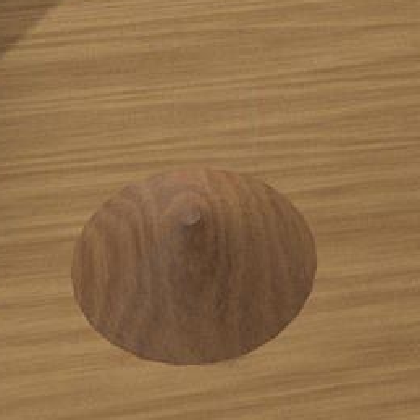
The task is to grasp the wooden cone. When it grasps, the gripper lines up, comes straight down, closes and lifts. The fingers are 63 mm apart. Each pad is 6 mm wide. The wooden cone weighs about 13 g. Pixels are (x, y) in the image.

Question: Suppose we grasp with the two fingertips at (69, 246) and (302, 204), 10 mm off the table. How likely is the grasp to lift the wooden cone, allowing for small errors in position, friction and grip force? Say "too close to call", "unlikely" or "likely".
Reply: unlikely
